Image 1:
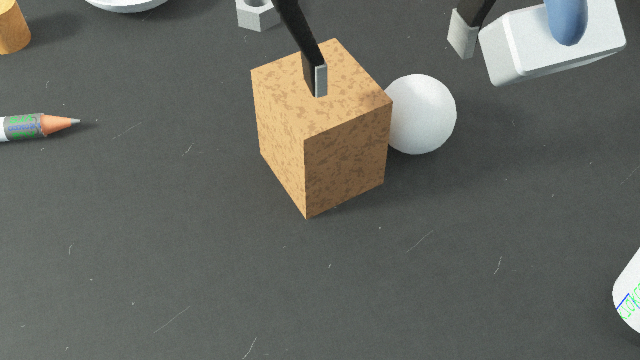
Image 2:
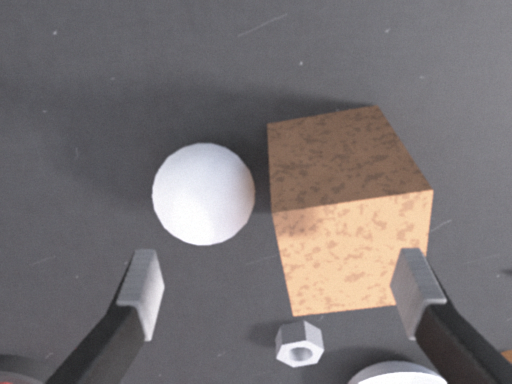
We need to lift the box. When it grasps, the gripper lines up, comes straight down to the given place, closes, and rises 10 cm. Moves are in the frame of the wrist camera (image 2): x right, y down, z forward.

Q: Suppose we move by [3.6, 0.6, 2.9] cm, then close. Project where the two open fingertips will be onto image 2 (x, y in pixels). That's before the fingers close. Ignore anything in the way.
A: [255, 268] and [450, 267]

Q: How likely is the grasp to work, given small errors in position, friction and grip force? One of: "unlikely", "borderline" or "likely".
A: unlikely
